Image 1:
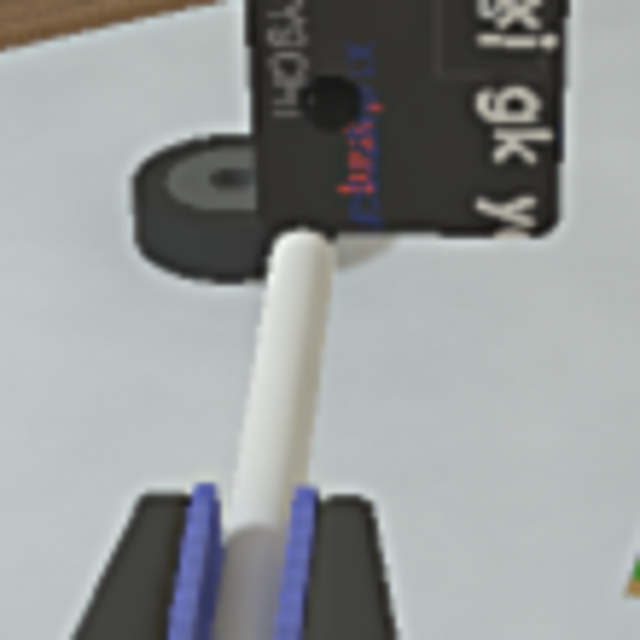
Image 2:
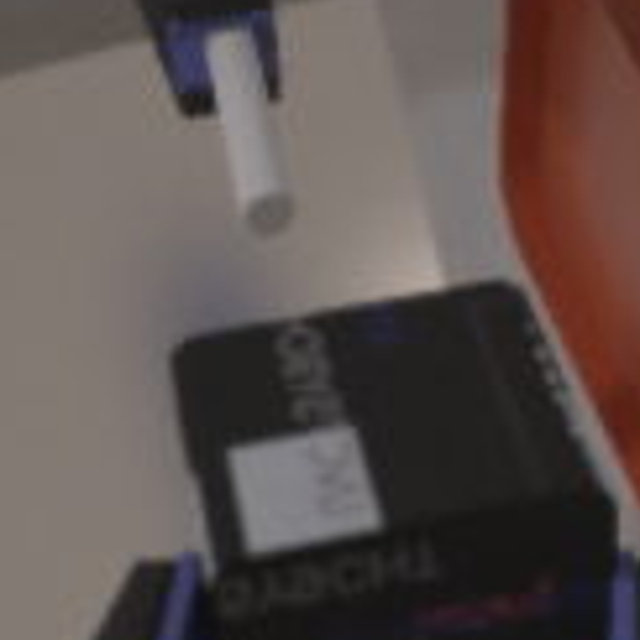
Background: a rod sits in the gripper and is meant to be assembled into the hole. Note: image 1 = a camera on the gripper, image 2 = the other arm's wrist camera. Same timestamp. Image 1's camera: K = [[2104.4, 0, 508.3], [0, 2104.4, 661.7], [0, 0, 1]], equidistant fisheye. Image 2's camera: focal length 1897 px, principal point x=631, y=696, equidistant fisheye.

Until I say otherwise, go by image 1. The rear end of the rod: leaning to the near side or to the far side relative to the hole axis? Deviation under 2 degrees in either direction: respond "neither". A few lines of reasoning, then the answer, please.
If it were straight, the rod would be seen about 36° from end-on
It's seen about 37° from end-on
Its rear end leans 37 - 36 = 1° to the far side, so its tip points to the near side
Final answer: neither

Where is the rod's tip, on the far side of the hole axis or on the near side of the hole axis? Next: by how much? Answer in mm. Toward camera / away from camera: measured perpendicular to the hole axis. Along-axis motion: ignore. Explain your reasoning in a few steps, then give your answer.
Image 1: tip at x=304, y=253, hole at x=330, y=103
Image 2: tip at x=268, y=214, hole at x=347, y=380
Let g be the gap along the axis, d the offset away from image 1's camera, and s the offset to the right in image 1
s ≈ -0.2 mm
In image 1 it looks 11.6 mm out along the axis: 0.53 g + 0.85 d = 11.6
In image 2 it looks -2.5 mm across the axis (right is positive): 1.0 d + 0.04 s = -2.5
Solving: g = 25.9 mm, d = -2.5 mm
Final answer: 2.5 mm to the near side

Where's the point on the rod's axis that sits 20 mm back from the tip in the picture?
x=279, y=427

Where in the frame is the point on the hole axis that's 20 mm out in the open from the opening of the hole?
x=310, y=236

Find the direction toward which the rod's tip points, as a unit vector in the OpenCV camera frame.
[0.02, -0.74, 0.67]

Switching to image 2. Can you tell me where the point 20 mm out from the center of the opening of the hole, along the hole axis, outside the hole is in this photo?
x=306, y=242

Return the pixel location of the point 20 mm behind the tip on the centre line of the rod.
x=243, y=106

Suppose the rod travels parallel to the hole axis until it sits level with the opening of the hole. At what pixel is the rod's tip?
x=315, y=388

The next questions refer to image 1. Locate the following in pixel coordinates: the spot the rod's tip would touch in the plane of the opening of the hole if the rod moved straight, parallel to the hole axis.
x=331, y=79

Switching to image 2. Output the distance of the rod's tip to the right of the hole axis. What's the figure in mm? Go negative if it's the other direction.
-2.5

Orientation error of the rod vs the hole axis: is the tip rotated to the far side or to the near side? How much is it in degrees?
0 degrees
